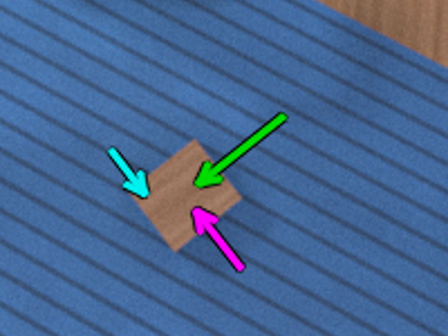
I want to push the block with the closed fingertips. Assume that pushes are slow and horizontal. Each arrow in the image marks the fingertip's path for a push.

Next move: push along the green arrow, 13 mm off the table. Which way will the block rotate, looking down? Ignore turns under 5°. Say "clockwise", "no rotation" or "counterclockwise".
no rotation

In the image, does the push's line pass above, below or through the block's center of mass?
Through it

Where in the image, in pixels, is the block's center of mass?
(184, 196)

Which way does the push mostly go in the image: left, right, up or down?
left

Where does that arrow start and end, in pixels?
From (282, 117) to (199, 183)
